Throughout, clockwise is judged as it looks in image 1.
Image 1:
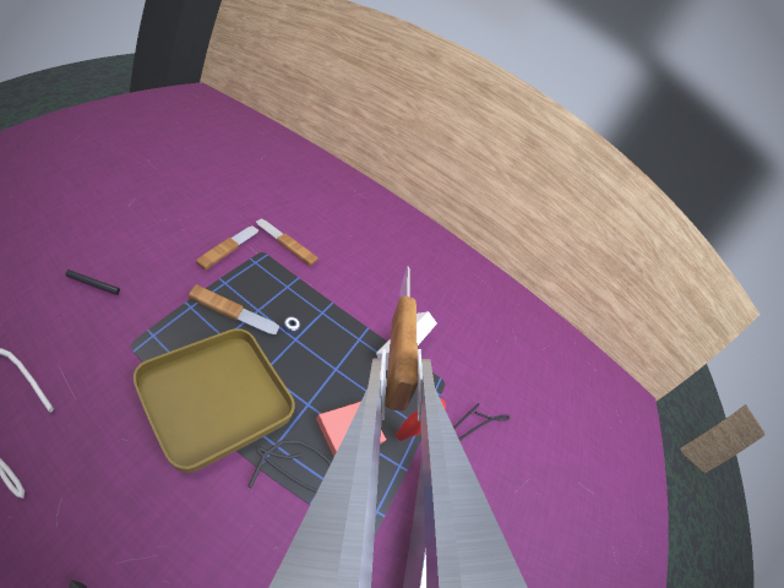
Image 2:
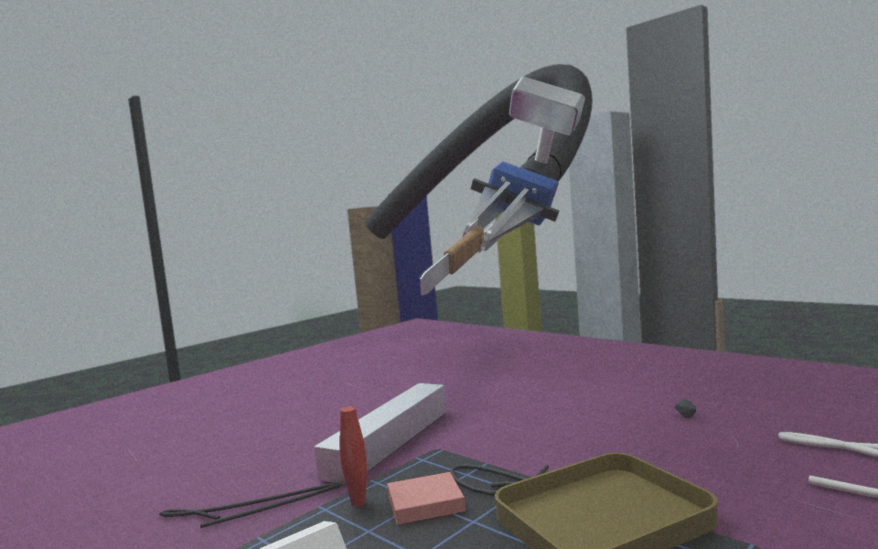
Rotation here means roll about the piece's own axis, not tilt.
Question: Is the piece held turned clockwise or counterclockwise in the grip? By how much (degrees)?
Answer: 16.5 deg clockwise
